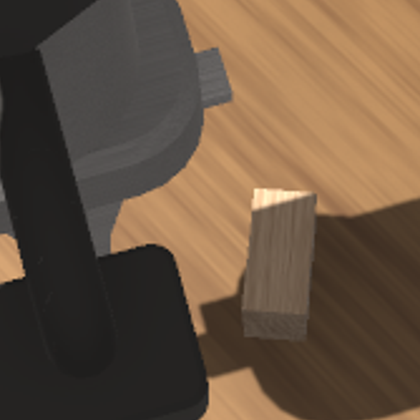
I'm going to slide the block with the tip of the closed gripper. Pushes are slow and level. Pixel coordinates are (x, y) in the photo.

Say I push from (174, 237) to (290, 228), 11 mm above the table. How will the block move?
It slides, and turns clockwise by about 50° (seen from above).
